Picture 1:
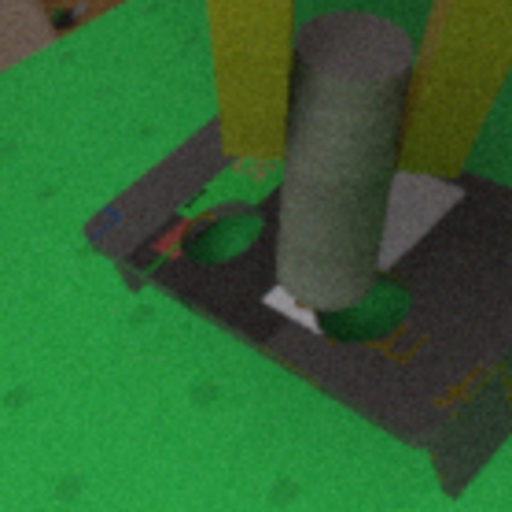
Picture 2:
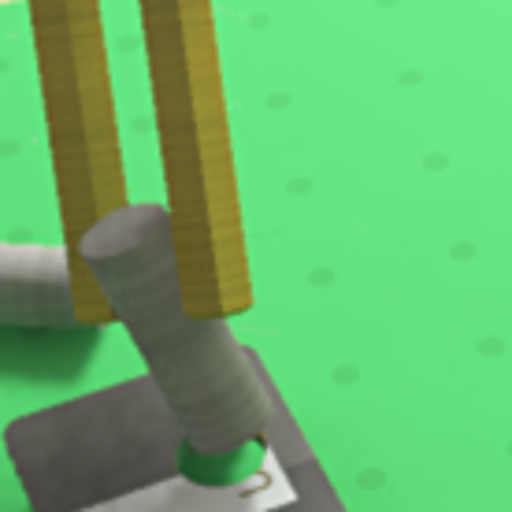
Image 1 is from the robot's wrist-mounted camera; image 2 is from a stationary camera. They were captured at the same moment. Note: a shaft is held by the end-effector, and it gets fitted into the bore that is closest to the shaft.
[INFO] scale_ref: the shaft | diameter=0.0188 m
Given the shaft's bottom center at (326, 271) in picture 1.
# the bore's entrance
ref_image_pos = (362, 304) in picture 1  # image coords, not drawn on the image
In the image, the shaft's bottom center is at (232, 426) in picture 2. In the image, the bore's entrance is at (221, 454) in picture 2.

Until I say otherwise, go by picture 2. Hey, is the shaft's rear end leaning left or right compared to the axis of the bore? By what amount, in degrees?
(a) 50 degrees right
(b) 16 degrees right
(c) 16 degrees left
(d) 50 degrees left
c
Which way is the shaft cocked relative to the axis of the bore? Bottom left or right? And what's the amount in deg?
Right, 16 degrees
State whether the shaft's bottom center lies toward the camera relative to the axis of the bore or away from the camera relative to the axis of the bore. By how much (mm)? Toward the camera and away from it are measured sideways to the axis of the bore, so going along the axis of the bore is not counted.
Toward, 2.6 mm
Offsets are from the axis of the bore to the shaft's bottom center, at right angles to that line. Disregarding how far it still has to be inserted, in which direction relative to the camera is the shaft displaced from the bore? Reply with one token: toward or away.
toward
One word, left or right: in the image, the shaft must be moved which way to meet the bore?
left
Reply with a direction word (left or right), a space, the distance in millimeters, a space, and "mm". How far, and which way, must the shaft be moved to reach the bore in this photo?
left 3.5 mm
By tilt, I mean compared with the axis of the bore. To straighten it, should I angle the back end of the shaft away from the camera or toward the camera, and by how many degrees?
Toward the camera, 14 degrees
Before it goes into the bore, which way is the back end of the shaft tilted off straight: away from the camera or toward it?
The back end is tilted 14° away from the camera.
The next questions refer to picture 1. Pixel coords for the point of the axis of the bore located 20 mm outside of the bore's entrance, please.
(334, 229)
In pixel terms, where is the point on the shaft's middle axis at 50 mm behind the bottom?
(353, 51)
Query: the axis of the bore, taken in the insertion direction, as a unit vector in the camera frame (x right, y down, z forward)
[0.28, 0.74, 0.61]
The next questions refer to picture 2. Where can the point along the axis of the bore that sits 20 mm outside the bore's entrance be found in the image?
(207, 387)
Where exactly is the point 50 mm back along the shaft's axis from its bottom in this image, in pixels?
(125, 234)
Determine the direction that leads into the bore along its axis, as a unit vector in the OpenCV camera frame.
[0.02, 0.70, 0.71]
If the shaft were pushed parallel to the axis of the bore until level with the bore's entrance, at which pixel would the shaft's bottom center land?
(239, 459)
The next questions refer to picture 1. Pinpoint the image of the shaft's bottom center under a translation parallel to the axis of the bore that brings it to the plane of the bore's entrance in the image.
(340, 308)
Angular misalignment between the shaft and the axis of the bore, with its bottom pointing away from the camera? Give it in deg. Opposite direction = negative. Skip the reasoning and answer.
+8
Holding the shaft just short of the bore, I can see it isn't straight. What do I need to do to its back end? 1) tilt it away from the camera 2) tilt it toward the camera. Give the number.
1
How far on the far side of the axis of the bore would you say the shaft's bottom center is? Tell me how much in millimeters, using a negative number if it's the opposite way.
+1.3
